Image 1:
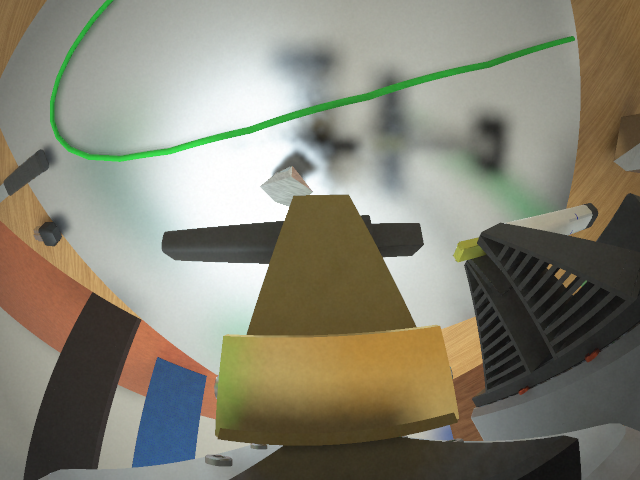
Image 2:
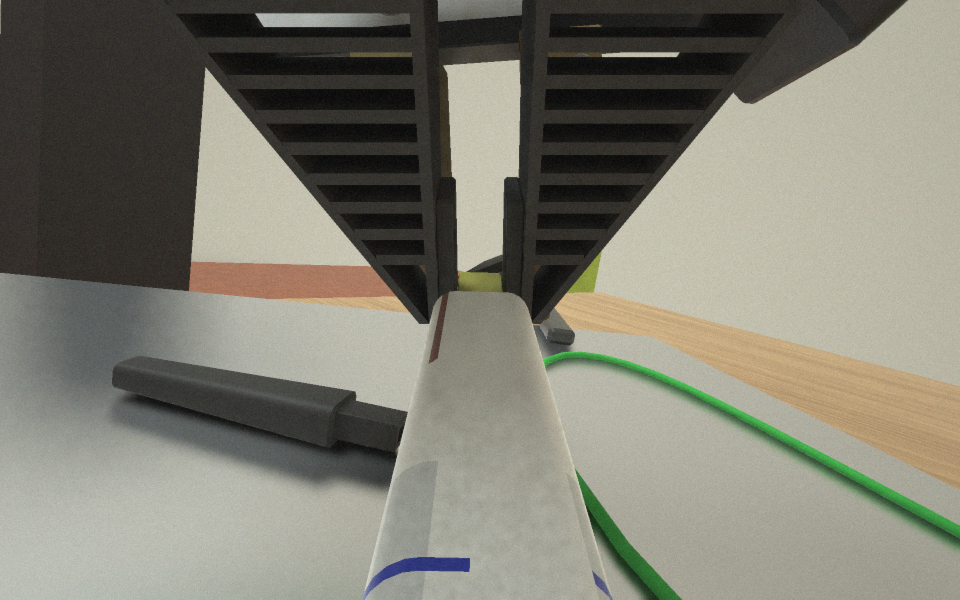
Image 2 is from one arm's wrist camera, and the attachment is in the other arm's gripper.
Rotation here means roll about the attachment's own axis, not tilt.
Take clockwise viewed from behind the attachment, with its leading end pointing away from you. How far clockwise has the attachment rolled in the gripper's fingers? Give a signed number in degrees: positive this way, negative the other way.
18
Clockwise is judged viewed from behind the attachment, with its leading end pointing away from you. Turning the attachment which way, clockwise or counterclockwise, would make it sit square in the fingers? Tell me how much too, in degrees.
18° counterclockwise
